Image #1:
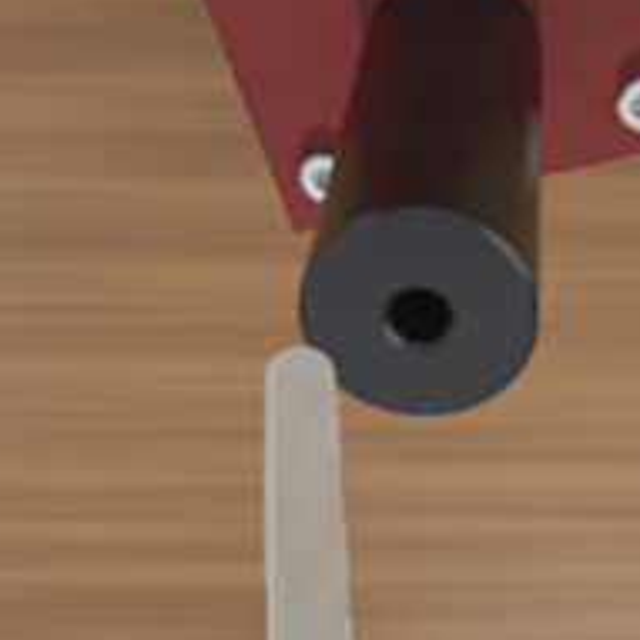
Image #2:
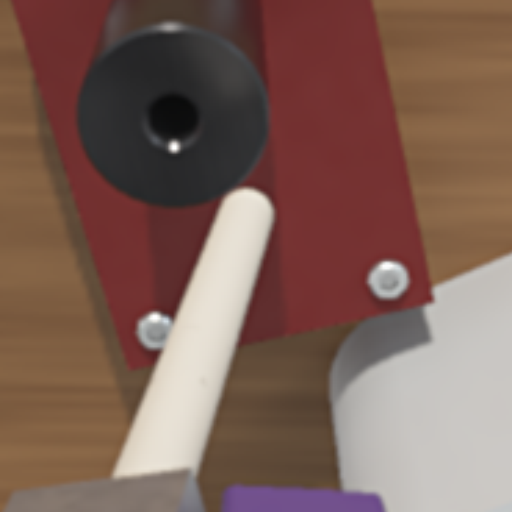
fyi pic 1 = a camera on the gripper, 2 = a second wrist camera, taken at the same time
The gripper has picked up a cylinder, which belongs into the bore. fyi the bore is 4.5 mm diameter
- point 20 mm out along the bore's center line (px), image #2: [161, 213]
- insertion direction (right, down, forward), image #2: [-0.03, -0.39, 0.92]
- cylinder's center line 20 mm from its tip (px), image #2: [204, 333]
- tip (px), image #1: [300, 375]
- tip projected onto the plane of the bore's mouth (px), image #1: [323, 277]

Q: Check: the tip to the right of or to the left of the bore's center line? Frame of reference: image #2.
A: right

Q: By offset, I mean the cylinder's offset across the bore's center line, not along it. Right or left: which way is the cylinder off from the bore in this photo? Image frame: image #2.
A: It's off to the right.
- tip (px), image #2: [246, 214]

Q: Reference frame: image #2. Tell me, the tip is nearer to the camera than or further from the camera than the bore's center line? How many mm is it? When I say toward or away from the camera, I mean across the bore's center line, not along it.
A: further, 3.0 mm

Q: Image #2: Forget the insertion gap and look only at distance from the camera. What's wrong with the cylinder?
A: Too far from the camera.
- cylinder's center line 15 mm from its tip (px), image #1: [305, 526]
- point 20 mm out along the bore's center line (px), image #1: [396, 491]
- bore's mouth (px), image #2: [173, 120]
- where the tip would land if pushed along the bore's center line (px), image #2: [245, 157]
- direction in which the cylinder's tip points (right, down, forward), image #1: [-0.15, -0.60, 0.78]
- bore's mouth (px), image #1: [418, 319]
